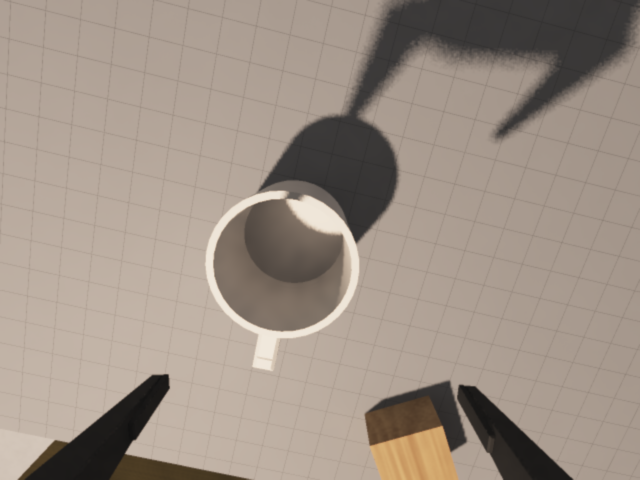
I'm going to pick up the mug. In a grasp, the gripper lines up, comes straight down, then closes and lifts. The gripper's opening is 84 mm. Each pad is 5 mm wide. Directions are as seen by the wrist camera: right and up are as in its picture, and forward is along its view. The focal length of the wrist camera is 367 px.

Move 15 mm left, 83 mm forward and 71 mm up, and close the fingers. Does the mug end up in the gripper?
No
